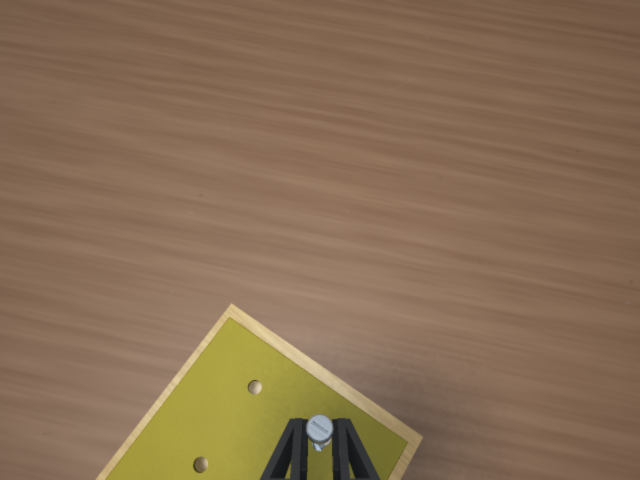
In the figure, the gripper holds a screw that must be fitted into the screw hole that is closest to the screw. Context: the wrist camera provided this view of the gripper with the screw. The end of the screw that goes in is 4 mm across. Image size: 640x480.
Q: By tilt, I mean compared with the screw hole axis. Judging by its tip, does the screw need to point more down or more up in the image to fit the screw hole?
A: up
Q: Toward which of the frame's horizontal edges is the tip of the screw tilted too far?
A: Toward the bottom edge
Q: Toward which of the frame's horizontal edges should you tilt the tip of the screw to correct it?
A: Toward the top edge
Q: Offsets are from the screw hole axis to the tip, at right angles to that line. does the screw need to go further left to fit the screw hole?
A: no
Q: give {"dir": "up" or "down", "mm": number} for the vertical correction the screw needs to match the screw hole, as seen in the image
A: {"dir": "up", "mm": 2}
